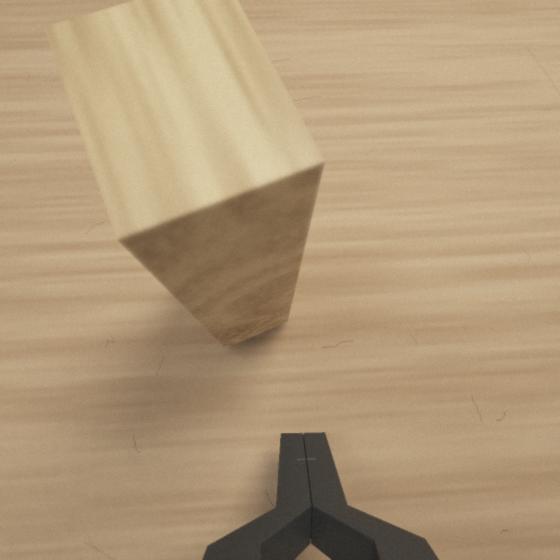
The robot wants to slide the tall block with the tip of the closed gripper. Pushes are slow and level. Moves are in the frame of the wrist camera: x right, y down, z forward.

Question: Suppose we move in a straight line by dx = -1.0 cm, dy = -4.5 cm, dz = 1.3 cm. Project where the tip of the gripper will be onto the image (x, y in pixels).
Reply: (273, 307)

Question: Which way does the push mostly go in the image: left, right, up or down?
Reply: up

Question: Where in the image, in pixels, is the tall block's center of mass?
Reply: (225, 245)

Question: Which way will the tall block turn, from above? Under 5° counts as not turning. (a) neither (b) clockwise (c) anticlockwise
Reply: c

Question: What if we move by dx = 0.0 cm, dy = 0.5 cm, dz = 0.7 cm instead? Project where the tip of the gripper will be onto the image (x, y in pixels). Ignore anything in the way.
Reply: (301, 456)
